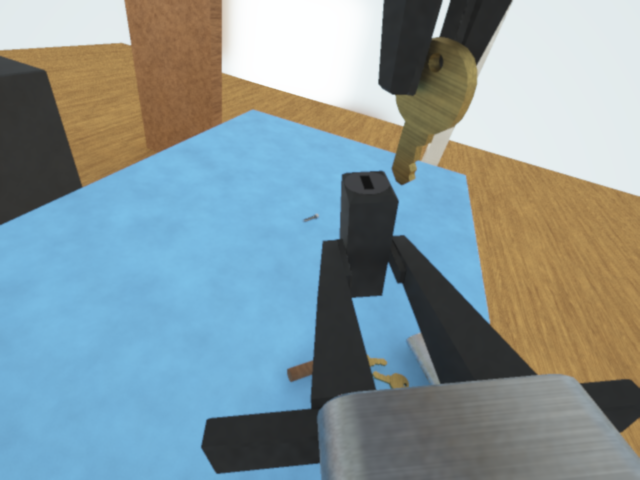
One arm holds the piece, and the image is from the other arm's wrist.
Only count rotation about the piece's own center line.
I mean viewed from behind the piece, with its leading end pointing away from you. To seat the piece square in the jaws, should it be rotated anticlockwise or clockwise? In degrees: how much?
Clockwise, 18 deg
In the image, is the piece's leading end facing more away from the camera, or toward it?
Away
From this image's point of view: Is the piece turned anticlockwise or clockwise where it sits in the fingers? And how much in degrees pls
Anticlockwise, 18 deg
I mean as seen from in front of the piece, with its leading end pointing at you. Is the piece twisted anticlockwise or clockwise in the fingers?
Clockwise
